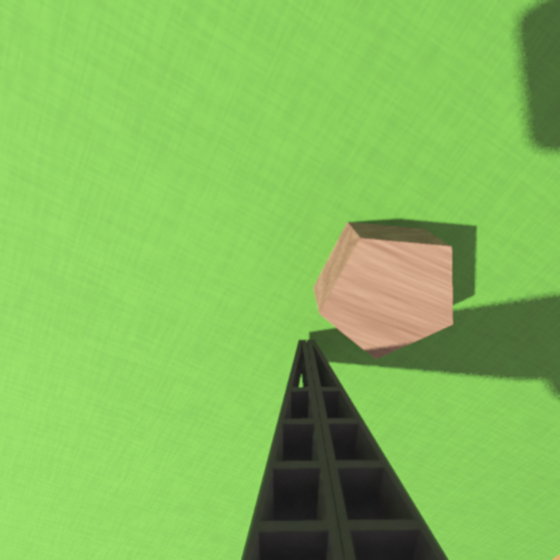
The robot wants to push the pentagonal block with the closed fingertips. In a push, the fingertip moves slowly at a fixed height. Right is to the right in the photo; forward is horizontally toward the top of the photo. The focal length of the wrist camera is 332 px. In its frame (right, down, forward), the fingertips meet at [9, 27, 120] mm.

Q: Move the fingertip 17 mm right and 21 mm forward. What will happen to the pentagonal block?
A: It slides along with almost no turn.
